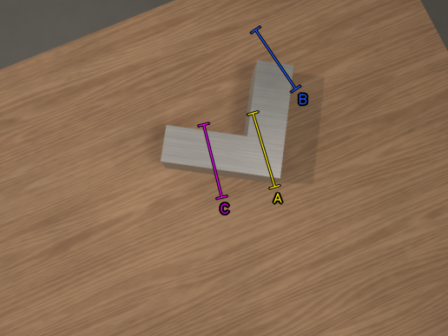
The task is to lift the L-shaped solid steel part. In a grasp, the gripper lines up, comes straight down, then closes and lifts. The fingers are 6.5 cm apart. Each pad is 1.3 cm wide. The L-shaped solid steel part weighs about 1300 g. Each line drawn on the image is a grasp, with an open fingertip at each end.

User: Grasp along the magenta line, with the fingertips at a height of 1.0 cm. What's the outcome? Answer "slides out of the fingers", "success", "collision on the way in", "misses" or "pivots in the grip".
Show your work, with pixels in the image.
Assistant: Open fingertips: (203, 124) and (221, 197)
Way in: clear.
The fingers overlap it by 2.4 cm from their tips.
Width at the pads: 3.5 cm
Once gripped, the pads press on it about 15° from head-on.
Weight: about 1300 g
Center of mass: (239, 135), 2.8 cm horizontally from the middle of where it's gripped
That's more twist than the pads can resist.
Answer: pivots in the grip
